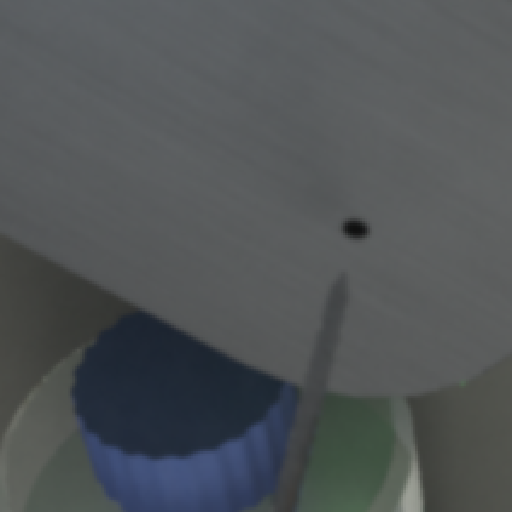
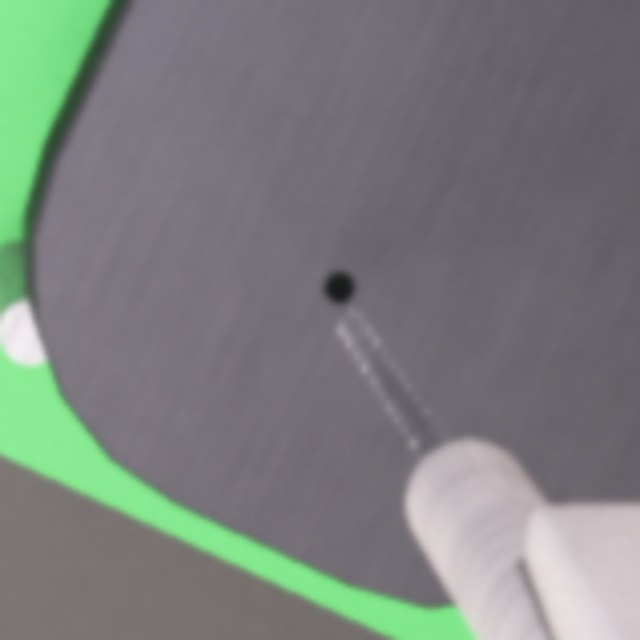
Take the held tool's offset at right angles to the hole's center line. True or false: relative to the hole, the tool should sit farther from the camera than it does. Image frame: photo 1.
False
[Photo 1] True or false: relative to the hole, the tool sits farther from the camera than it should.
True
